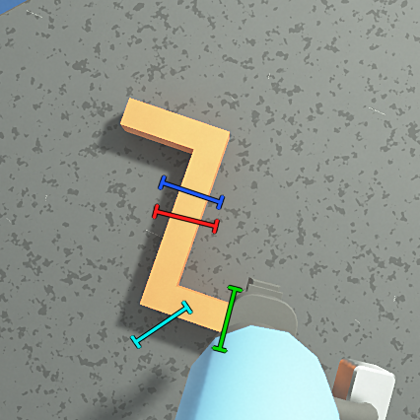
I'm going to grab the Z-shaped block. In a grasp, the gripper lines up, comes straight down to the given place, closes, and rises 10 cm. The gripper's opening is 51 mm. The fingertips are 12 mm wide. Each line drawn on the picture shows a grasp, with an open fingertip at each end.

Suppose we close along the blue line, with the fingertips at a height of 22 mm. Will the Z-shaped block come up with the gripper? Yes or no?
Yes
